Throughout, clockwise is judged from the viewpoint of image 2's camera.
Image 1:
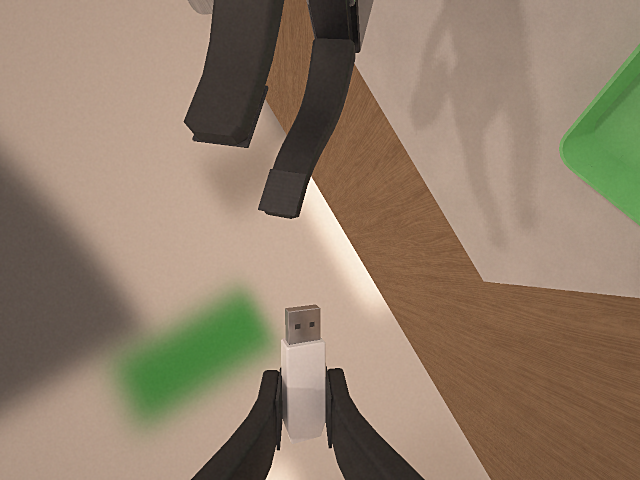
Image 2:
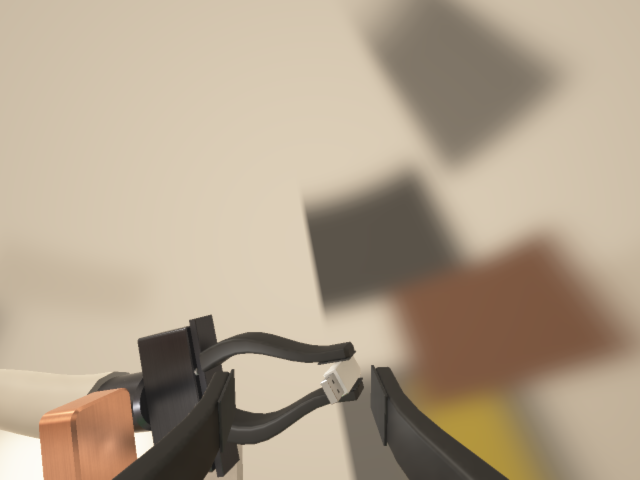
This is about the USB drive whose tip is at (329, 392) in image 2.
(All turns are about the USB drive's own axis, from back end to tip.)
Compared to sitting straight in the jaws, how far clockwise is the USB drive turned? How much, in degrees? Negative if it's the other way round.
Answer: -18
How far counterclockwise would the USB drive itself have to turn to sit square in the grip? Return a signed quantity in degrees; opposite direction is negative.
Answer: -18
